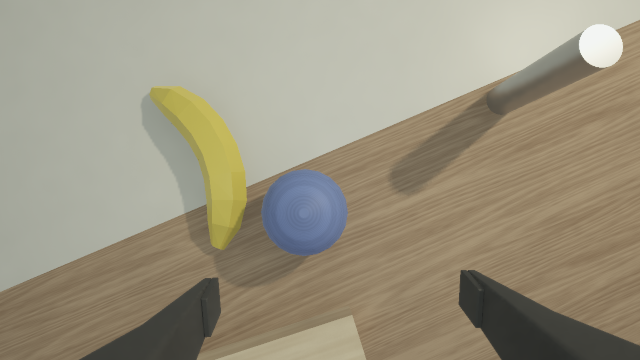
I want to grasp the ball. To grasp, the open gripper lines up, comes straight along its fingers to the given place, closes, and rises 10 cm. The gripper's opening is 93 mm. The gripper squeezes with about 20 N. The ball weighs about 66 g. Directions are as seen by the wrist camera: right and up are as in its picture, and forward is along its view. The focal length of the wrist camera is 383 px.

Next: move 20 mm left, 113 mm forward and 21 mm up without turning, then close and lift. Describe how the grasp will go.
It's held firmly, and lifts cleanly.

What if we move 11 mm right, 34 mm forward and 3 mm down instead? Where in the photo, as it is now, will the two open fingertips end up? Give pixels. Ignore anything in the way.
[262, 278] and [456, 272]

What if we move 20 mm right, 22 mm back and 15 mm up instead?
[262, 270] and [541, 261]

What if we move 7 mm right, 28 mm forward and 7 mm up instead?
[251, 261] and [452, 255]

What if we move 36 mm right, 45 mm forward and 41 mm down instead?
[313, 350] and [496, 343]
